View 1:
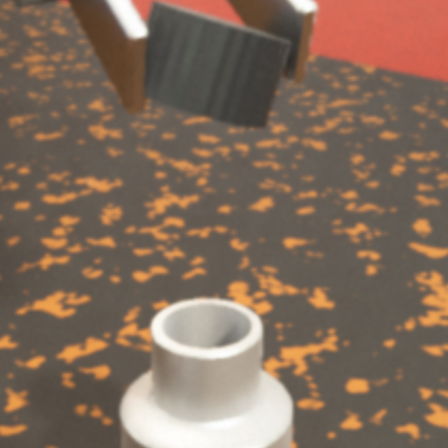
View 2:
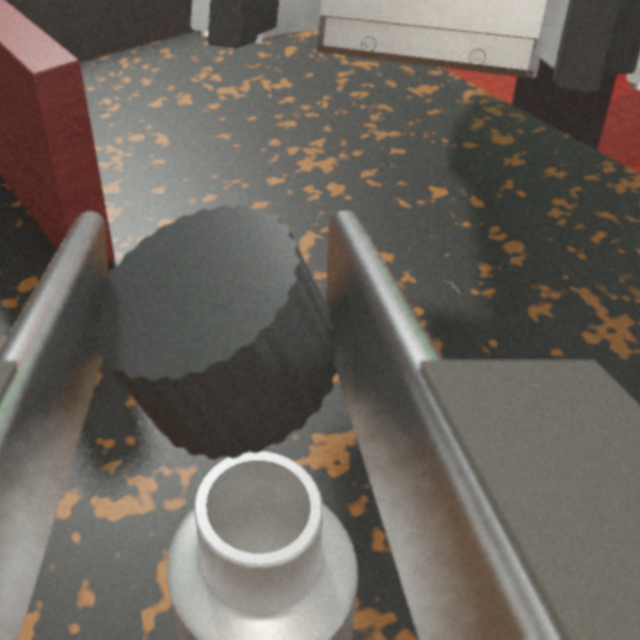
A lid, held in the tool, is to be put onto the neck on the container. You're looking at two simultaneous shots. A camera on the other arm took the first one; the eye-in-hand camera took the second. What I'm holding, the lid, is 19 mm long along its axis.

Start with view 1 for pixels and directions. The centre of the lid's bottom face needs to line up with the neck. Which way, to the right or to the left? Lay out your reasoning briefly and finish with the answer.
Lower end at [197, 106], neck at [206, 325]
Gap along the axis ≈ 48.3 mm
Pushed straight on, it lands at [197, 306]
Its miss has a component of 9.0 px to the left
Scale that way ≈ 4.42 px/mm
Offset = 9.0 / 4.42 = 2.0 mm
Answer: right
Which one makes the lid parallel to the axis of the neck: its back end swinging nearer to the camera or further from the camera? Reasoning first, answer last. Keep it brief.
If it were straight, the lid would be seen about 72° from end-on
It's seen about 83° from end-on
Its back end leans 83 - 72 = 11° further from the camera, so its lower end points nearer to the camera
Answer: nearer
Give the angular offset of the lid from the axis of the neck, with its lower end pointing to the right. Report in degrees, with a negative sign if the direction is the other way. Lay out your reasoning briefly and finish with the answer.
Lower end at [197, 106]
10 mm back along its center line: [210, 60]
If it were straight, that would be at [197, 60]
The difference has a component of 13.8 px to the right
At about 4.78 px/mm, that's 13.8 / 4.78 = 2.9 mm
Its back end leans asin(2.9 / 10) = 17° that way, so its lower end points to the left
Answer: -17
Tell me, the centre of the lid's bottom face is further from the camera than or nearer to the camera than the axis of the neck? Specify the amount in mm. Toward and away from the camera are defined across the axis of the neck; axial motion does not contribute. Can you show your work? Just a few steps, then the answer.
View 1: lower end at [197, 106], neck at [206, 325]
View 2: lower end at [242, 366], neck at [257, 504]
Let g be the gap along the axis, d the offset away from view 1's camera, and s the offset to the right in view 1
s ≈ -2.0 mm
In view 1 it looks 46.0 mm out along the axis: 0.86 g + 0.5 d = 46.0
In view 2 it looks 19.1 mm out along the axis: 0.55 g - 0.78 d + 0.31 s = 19.1
Solving: g = 48.4 mm, d = 8.8 mm
Answer: further, 8.8 mm
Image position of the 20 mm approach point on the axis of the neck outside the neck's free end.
[206, 244]
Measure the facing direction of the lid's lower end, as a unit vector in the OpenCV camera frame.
[-0.29, 0.94, 0.19]
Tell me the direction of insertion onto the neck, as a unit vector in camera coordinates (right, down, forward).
[-0.01, 0.92, 0.38]
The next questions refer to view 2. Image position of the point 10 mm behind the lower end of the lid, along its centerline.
[215, 324]
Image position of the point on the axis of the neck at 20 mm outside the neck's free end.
[254, 438]
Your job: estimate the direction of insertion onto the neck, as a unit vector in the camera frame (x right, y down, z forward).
[0.07, 0.81, 0.59]
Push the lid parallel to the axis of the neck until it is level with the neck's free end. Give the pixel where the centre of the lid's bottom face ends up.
[253, 546]
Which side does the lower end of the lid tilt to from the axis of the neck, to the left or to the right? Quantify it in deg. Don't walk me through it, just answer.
right, 20 degrees
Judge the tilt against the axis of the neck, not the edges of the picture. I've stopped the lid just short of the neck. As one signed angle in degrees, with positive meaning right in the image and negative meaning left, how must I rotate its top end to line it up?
20°
